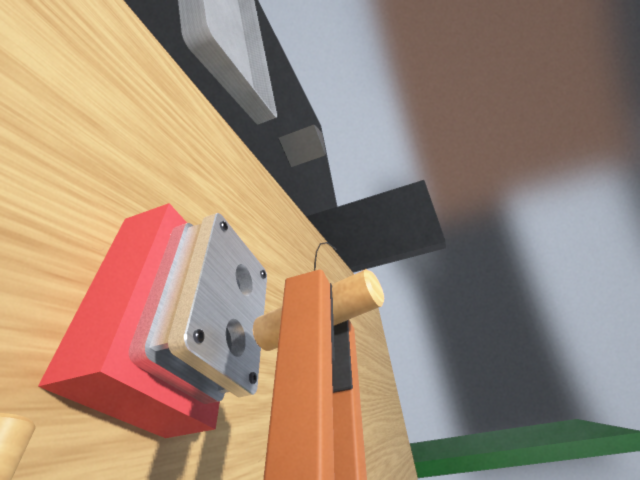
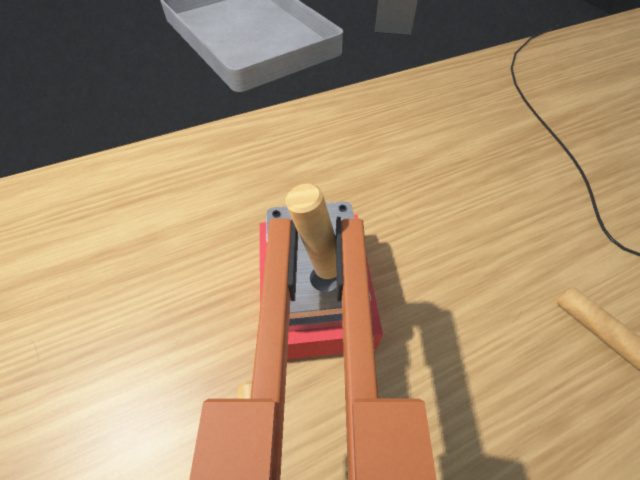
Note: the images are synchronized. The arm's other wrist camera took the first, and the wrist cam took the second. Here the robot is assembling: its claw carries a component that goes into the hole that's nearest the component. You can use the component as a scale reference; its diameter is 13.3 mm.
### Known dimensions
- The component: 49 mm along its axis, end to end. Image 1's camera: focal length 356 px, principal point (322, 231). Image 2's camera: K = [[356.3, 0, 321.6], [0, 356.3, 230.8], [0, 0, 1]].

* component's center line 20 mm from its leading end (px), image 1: (305, 316)
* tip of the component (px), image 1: (262, 334)
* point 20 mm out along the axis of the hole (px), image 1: (283, 326)
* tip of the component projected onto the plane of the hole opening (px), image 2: (329, 277)
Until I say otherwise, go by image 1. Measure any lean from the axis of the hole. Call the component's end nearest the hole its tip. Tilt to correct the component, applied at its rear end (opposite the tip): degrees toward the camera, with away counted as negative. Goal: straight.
-8°
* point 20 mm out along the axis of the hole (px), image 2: (325, 255)
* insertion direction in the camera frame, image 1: [-0.93, 0.28, 0.23]
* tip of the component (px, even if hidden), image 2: (329, 267)
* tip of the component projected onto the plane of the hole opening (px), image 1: (238, 340)
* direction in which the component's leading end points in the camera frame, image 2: [0.20, 0.58, 0.79]
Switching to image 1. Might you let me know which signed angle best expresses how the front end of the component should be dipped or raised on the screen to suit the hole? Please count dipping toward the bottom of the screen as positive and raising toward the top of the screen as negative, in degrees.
-8°
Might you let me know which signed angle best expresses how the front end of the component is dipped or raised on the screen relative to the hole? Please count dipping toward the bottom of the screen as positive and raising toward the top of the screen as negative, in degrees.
+8°
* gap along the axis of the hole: 10.1 mm
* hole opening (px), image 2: (324, 278)
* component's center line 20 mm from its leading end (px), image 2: (320, 242)
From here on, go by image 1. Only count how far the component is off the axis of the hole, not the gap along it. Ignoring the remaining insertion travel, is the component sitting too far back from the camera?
Yes.
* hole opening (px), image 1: (236, 337)
